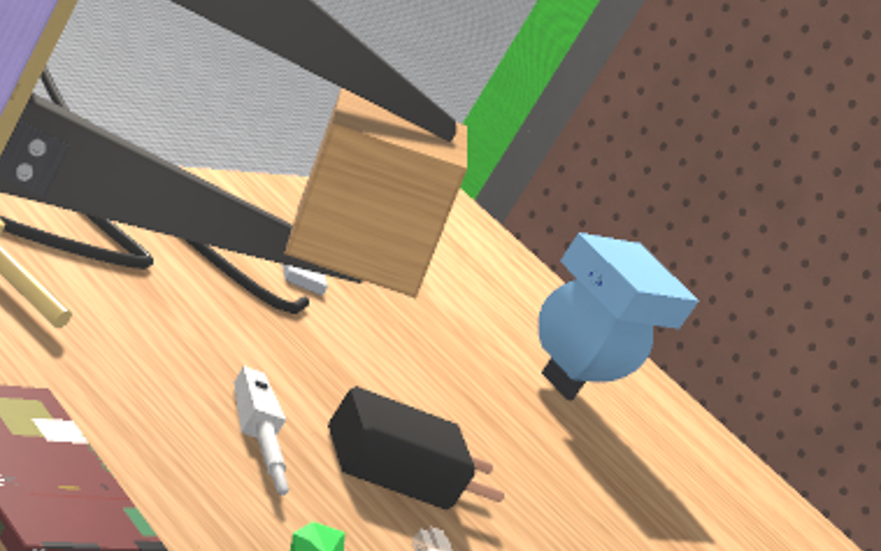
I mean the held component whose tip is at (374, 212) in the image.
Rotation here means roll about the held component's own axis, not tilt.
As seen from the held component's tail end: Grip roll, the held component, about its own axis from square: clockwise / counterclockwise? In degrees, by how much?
clockwise, 9.6°
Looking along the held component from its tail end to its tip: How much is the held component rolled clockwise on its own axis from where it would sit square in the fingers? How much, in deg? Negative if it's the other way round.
9.6
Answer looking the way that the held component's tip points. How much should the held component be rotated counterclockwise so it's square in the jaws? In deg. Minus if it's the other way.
9.6
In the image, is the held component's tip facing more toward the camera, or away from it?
toward
